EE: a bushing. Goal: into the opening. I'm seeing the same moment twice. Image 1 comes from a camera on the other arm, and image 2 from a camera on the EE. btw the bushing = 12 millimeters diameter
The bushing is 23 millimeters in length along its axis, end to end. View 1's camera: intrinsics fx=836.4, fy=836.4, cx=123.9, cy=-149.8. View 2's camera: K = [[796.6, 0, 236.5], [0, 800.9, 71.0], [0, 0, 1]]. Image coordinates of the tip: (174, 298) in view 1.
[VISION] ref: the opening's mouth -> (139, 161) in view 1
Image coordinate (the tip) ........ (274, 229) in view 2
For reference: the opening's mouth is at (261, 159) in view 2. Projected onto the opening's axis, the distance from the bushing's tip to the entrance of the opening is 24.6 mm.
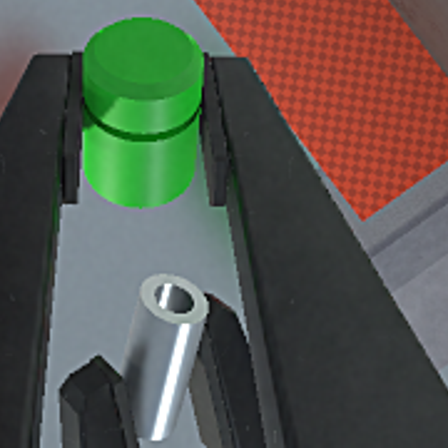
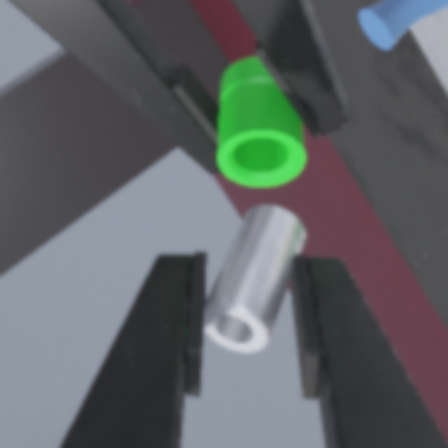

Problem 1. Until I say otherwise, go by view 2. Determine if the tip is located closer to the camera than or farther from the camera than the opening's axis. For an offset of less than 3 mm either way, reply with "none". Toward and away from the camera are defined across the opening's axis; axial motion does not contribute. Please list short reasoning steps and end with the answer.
View 2: tip at (274, 229), opening at (261, 159)
View 1: tip at (174, 298), opening at (139, 161)
Let g be the gap along the axis, d the offset away from view 2's camera, and s the offset to the right in view 2
s ≈ 2.2 mm
In view 2 it looks 12.9 mm out along the axis: 0.77 g + 0.64 d - 0.01 s = 12.9
In view 1 it looks 21.7 mm out along the axis: 0.68 g - 0.62 d - 0.39 s = 21.7
Solving: g = 24.6 mm, d = -9.4 mm
So: closer
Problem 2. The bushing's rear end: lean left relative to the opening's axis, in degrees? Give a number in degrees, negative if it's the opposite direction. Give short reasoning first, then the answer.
Tip at (274, 229)
20 mm back along its center line: (239, 314)
If it were straight, that would be at (277, 329)
The difference has a component of 37.2 px left
At about 5.98 px/mm, that's 37.2 / 5.98 = 6.2 mm
Its rear end leans asin(6.2 / 20) = 18° that way, so its tip points right
So: 18
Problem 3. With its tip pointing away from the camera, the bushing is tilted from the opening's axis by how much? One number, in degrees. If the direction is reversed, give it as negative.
9
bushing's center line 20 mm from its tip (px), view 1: (148, 397)
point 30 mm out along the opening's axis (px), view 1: (134, 280)
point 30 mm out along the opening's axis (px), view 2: (263, 283)
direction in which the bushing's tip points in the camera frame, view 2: [0.33, -0.56, 0.76]
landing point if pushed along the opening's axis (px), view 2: (271, 129)
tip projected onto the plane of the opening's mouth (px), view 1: (181, 198)
